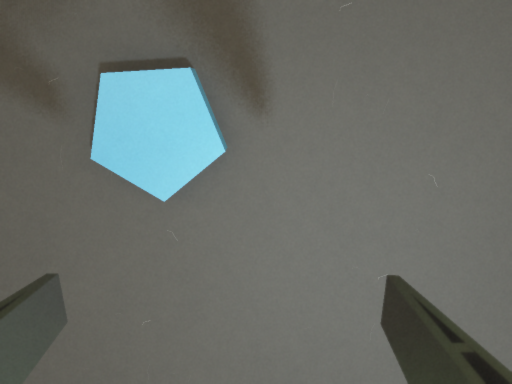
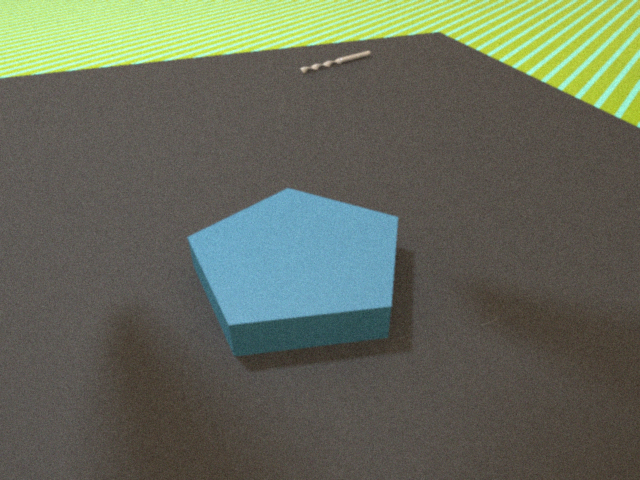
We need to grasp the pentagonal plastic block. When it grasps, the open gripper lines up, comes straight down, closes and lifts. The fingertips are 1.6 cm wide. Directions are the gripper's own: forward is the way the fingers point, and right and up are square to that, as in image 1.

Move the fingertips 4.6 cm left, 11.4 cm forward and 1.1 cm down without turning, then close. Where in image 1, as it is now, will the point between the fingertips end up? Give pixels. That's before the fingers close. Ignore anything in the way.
(167, 201)

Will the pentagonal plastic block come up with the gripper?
No.

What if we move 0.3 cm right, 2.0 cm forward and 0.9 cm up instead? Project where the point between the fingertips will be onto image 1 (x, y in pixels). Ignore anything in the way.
(237, 237)
